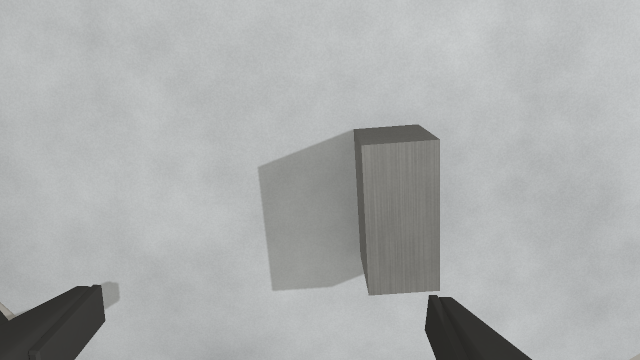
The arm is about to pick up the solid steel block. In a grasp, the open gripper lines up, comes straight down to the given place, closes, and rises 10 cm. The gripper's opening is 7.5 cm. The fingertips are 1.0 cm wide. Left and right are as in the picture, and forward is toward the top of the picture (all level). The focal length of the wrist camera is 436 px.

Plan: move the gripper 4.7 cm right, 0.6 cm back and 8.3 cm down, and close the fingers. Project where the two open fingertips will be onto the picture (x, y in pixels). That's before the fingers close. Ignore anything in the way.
[312, 206] and [490, 212]

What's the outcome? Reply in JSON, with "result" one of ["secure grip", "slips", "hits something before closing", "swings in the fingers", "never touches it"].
{"result": "secure grip"}

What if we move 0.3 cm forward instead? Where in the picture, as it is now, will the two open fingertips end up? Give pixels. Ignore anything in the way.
[102, 289] and [427, 299]
